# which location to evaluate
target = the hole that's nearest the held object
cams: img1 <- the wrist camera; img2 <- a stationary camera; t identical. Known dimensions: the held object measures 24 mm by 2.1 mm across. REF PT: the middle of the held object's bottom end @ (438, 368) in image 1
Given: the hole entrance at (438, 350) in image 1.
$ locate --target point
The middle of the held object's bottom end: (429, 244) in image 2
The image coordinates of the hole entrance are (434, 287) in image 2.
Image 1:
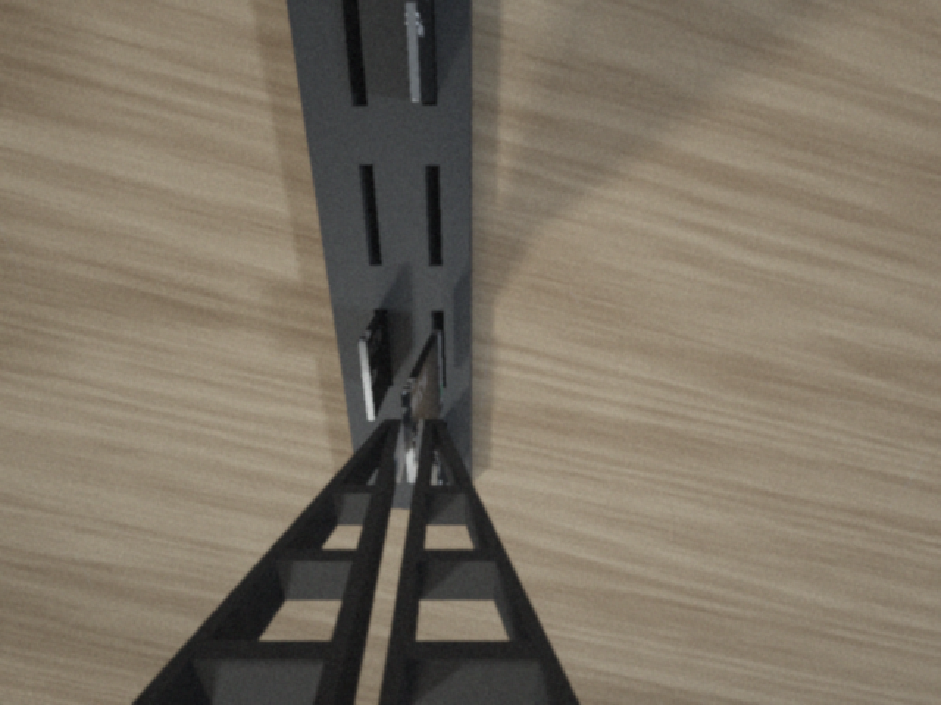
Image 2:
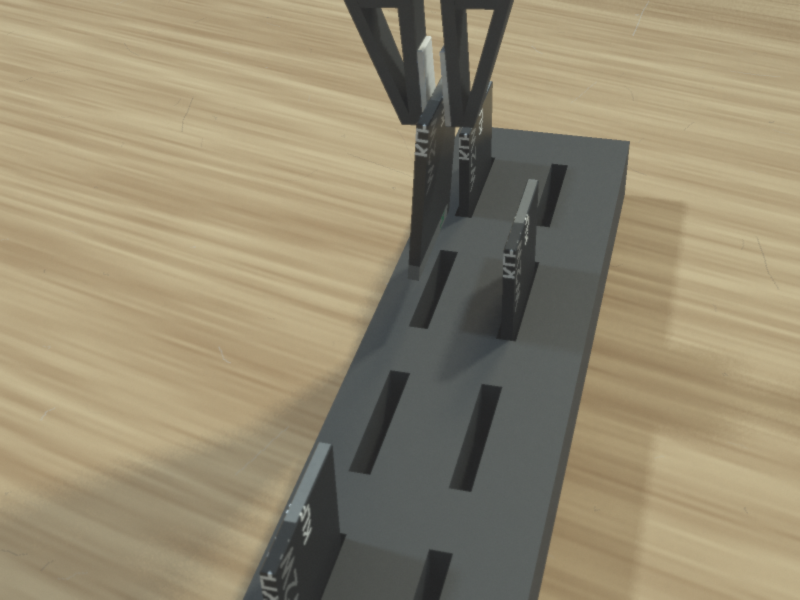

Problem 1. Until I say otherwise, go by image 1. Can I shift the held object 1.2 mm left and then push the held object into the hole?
No. Tilt the held object's rear end 4.0 deg right, pivoting on its leading end. Then make that move, and push it straight in.
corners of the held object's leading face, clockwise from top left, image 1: (432, 329), (440, 329), (443, 405), (435, 404)
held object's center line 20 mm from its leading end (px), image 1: (421, 409)
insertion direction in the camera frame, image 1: [0.07, -0.46, 0.89]
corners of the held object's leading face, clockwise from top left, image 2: (438, 209), (449, 211), (418, 281), (407, 279)
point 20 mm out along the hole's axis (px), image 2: (433, 199)
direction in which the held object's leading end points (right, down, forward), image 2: [-0.04, 0.79, 0.61]
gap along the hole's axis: 9.6 mm
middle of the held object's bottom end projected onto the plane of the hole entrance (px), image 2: (429, 285)
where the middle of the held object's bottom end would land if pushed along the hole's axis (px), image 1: (442, 352)

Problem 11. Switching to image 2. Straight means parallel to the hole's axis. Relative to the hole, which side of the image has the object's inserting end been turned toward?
Left
